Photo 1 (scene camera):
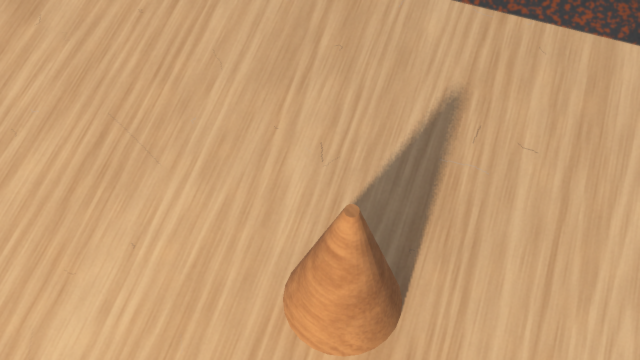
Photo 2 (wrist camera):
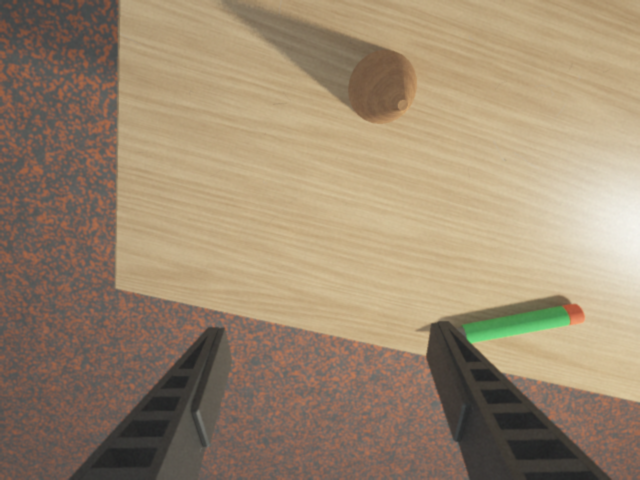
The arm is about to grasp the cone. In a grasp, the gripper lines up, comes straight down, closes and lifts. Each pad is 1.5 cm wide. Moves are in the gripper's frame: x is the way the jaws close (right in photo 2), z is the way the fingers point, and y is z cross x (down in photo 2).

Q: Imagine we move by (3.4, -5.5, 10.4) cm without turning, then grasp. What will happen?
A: It's held firmly, and lifts cleanly.
